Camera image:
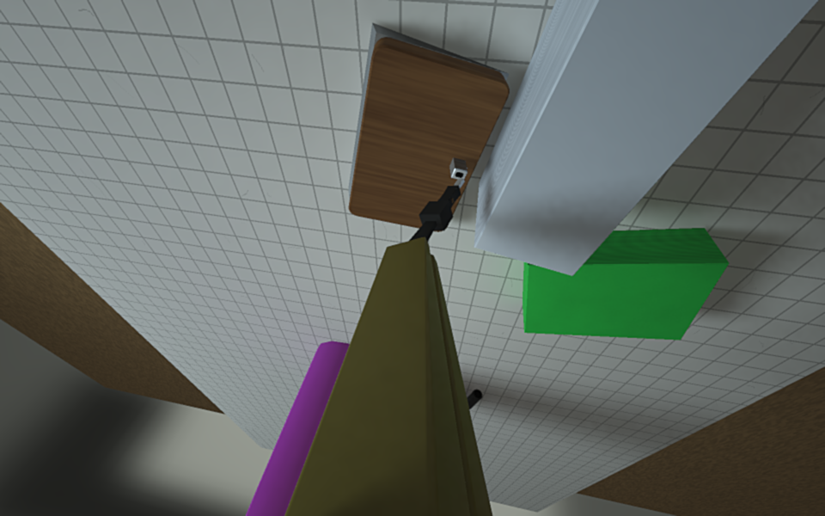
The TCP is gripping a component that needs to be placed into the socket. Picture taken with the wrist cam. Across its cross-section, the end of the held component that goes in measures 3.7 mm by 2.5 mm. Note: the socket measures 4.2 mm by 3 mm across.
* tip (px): (461, 180)
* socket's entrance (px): (459, 174)
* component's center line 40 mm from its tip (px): (430, 224)
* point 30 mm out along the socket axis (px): (465, 211)
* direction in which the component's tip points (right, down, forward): [0.44, -0.64, 0.62]
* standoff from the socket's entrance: 4.2 mm
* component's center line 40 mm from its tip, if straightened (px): (470, 232)
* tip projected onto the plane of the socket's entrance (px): (460, 176)
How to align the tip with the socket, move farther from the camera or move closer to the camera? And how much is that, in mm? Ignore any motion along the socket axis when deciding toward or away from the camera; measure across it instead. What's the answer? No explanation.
closer, 0.9 mm
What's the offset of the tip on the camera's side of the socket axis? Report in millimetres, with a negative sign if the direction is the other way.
-0.9
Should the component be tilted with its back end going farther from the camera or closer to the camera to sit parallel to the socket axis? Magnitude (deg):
farther, 9°
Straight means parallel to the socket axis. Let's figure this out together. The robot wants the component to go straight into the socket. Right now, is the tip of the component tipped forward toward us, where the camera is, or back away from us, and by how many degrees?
Back away from us, 9 degrees.
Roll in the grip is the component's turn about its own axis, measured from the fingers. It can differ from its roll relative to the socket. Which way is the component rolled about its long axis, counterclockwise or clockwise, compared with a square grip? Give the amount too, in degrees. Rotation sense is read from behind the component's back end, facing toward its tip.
Can't tell exactly from this view: probably between 9° clockwise and 31° counterclockwise. I'd look again from closer, or from another side.
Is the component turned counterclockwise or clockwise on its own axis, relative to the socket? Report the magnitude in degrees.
Hard to tell from this view: probably between 15° counterclockwise and 55° counterclockwise. A closer look or another angle would help.
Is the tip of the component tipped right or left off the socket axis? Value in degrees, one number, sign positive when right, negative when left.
+25
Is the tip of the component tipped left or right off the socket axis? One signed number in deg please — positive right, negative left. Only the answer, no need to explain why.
+25
